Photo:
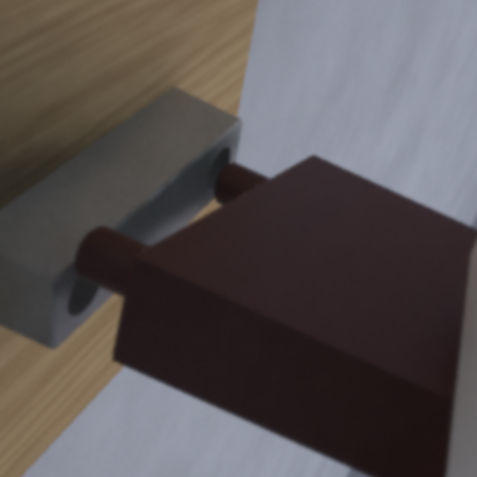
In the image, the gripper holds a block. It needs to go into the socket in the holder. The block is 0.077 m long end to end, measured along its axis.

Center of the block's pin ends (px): [164, 211]
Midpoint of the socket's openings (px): [159, 223]
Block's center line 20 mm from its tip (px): [295, 271]
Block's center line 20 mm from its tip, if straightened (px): [295, 274]
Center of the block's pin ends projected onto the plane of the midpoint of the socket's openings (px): [153, 206]
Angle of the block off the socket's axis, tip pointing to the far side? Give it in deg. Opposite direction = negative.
2
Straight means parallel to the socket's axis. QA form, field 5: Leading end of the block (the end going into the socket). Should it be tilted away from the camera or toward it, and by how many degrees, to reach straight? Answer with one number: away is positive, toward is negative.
-2°
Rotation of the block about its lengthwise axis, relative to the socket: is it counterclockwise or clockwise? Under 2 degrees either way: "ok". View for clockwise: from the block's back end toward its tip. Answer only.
Clockwise
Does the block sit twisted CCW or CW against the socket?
It sits twisted 14° CW.
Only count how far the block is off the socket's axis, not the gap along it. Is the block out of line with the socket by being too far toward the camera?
Yes
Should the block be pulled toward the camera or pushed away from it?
pushed
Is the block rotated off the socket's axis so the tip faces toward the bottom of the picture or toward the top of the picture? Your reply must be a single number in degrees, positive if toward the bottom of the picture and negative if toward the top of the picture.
1
